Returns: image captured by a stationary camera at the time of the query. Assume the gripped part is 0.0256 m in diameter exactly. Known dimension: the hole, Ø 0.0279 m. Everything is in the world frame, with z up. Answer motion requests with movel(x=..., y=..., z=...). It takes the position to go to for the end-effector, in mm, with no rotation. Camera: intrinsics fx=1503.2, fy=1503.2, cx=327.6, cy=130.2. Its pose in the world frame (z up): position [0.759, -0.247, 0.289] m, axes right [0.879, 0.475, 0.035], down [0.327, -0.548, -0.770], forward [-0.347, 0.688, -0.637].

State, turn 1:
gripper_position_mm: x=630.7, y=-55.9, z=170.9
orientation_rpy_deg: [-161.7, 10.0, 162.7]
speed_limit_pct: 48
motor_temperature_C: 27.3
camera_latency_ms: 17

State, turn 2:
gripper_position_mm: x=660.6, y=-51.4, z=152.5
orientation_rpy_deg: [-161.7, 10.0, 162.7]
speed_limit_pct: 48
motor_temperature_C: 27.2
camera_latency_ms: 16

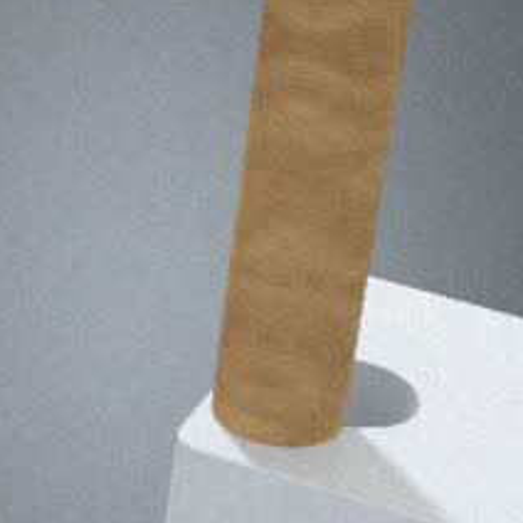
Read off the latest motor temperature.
27.2 C
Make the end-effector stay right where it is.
movel(x=660.6, y=-51.4, z=152.5)
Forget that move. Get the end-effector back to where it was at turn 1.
movel(x=630.7, y=-55.9, z=170.9)
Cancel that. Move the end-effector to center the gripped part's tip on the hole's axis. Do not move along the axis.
movel(x=667.8, y=-34.5, z=146.3)
